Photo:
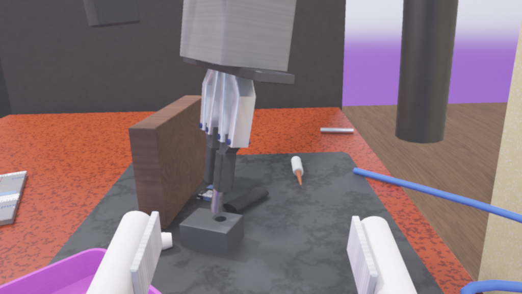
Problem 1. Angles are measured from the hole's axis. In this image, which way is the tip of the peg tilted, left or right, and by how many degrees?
Left, 9 degrees
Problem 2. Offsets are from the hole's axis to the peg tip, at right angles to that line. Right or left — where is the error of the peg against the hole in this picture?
Left
